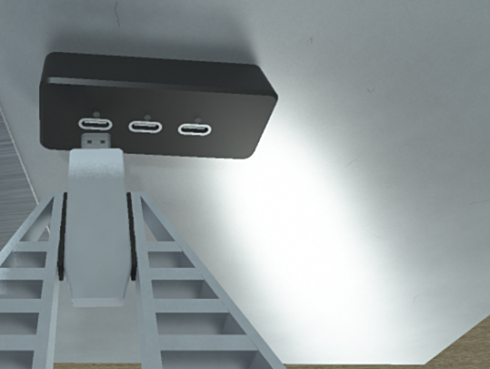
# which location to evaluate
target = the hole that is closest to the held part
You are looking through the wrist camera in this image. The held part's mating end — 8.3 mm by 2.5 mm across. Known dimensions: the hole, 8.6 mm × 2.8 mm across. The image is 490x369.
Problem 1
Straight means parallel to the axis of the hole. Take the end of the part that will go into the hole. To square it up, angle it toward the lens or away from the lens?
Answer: Away from the lens
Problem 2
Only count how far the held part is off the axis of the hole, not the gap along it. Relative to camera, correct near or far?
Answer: Far
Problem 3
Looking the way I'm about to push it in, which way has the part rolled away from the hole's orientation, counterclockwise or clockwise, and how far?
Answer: Counterclockwise, 4.5°.
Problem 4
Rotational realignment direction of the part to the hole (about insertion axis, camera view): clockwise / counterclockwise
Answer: clockwise
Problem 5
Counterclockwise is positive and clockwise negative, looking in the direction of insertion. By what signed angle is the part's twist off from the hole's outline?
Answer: +4.5°
